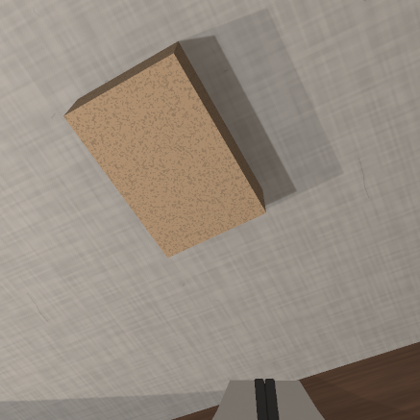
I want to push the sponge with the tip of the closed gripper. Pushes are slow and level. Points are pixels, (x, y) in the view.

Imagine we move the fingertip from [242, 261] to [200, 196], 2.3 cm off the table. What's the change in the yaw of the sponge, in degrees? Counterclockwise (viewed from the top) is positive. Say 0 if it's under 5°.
0
